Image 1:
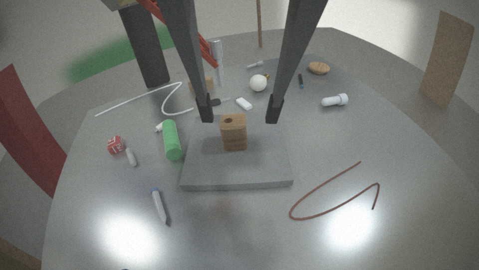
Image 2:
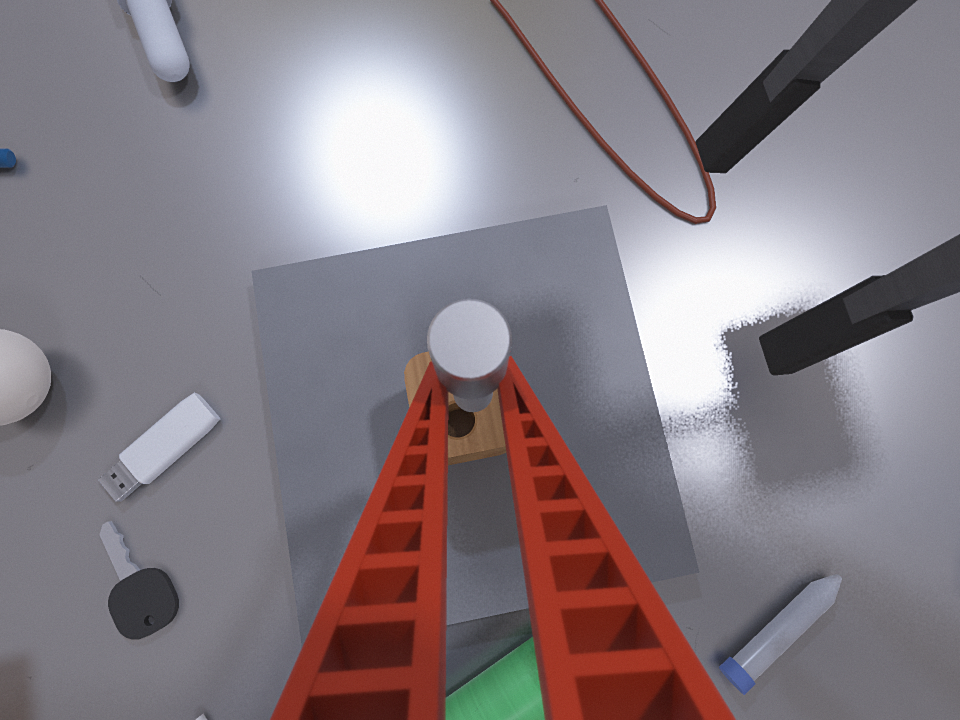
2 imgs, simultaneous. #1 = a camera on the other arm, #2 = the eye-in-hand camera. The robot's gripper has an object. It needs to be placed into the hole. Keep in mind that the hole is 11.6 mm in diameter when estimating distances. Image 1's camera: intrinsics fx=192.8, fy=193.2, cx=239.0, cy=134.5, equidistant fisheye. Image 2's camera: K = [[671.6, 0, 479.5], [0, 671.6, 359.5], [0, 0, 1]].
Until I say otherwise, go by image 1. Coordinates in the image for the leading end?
(221, 84)
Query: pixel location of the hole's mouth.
(228, 120)
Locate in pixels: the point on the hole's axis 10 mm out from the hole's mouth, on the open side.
(227, 114)
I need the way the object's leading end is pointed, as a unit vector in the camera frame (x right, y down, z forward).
[0.08, 0.73, 0.68]
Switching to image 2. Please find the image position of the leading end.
(473, 392)
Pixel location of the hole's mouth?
(457, 419)
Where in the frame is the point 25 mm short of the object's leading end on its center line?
(471, 373)
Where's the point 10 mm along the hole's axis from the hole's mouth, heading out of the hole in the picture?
(456, 416)
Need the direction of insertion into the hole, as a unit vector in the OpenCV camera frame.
[0.00, 0.20, 0.98]
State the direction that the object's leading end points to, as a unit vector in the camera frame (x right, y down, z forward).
[0.00, 0.20, 0.98]
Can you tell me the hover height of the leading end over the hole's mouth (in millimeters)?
59.4
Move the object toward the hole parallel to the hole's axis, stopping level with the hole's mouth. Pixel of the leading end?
(474, 420)
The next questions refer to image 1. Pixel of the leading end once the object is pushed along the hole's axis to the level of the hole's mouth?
(227, 122)
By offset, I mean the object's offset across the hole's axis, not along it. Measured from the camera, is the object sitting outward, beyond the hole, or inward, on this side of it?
Inward
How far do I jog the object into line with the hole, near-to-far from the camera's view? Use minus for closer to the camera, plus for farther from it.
+5.4 mm
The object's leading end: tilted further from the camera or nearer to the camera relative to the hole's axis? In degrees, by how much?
0°
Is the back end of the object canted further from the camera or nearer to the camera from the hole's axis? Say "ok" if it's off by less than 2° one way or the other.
ok
